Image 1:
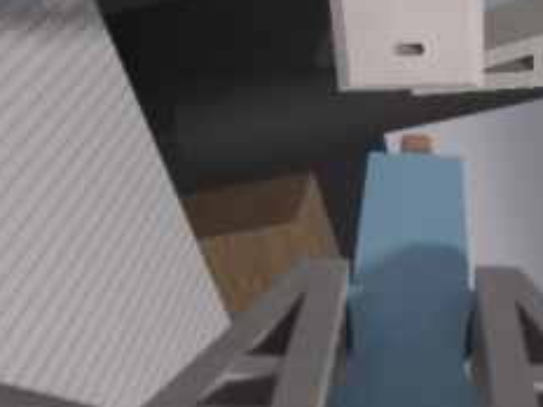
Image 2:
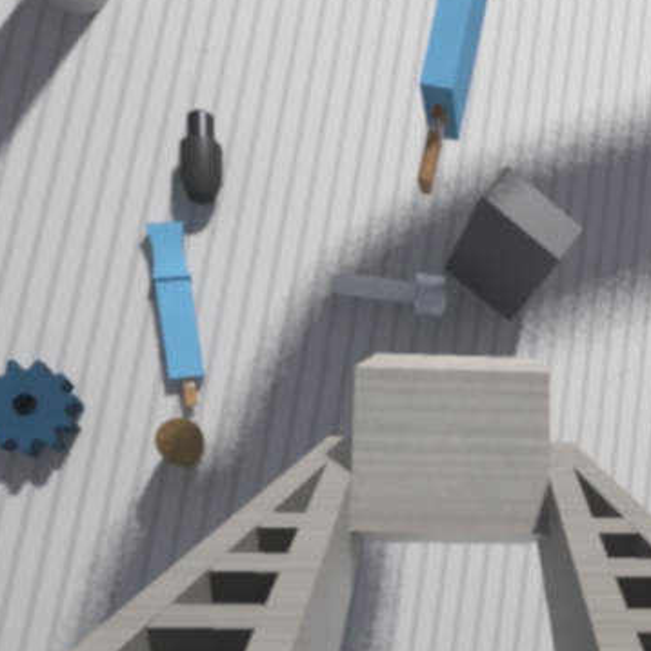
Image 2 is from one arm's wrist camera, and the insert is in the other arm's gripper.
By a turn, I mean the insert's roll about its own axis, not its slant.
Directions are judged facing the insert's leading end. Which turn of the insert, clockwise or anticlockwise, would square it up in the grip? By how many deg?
0 degrees
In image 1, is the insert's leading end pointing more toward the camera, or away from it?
away
